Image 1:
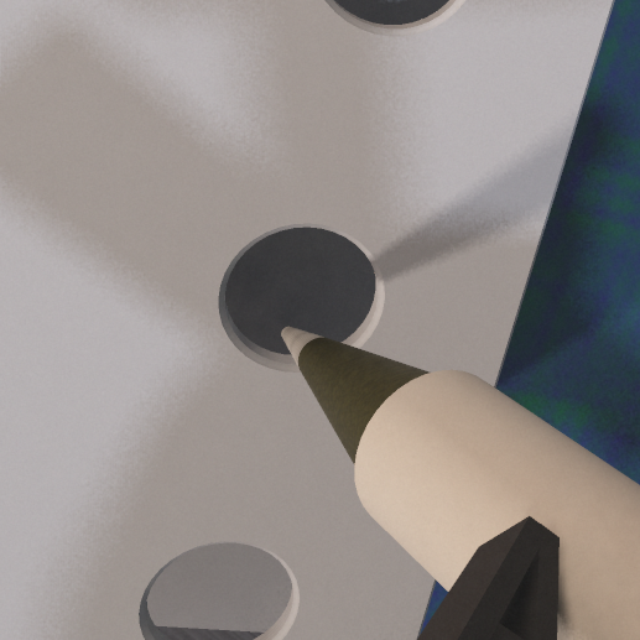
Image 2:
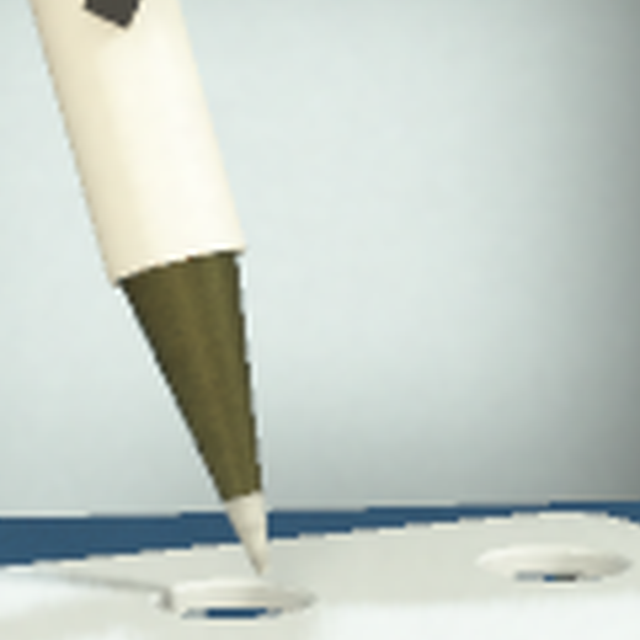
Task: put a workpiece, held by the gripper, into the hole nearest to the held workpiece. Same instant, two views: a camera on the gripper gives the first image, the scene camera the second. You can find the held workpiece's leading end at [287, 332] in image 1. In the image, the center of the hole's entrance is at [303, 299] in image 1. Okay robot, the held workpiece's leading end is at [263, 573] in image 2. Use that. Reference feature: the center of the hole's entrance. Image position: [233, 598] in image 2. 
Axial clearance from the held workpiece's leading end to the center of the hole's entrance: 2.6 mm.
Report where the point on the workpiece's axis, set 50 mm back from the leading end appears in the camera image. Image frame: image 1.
[540, 537]

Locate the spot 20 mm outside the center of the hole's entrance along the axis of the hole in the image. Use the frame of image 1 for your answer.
[315, 381]

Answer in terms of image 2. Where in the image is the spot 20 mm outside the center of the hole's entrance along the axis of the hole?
[230, 409]

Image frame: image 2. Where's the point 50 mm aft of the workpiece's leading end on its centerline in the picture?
[132, 105]

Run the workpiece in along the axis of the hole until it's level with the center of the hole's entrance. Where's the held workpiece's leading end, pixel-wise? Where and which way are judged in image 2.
[264, 597]

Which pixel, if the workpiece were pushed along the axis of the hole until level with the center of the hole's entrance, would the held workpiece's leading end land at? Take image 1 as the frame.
[286, 323]

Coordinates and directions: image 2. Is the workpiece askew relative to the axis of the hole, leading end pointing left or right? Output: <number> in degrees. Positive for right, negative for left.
15

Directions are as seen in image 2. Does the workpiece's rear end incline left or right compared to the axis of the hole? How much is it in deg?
left, 15°

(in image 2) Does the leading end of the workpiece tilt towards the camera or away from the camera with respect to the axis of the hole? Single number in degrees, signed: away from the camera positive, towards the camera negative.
-13

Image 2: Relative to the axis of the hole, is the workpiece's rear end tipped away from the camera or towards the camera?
away

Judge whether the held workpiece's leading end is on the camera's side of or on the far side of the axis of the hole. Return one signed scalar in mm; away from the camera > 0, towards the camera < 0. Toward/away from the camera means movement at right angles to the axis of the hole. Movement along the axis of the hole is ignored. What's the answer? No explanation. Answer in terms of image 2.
0.3

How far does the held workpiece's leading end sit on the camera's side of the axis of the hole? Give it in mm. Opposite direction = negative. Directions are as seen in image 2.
-0.3

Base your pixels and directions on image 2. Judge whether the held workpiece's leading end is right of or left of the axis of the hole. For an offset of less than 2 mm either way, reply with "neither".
right

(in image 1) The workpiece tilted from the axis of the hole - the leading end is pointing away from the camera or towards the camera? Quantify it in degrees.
away, 2°

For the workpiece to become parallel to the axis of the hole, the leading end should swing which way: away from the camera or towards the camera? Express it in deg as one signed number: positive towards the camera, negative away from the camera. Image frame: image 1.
2

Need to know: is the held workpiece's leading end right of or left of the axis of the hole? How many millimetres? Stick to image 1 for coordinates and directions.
left, 2.1 mm

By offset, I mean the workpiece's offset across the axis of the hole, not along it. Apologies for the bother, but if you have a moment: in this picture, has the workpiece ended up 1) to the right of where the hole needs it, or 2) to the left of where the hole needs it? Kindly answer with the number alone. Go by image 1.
2
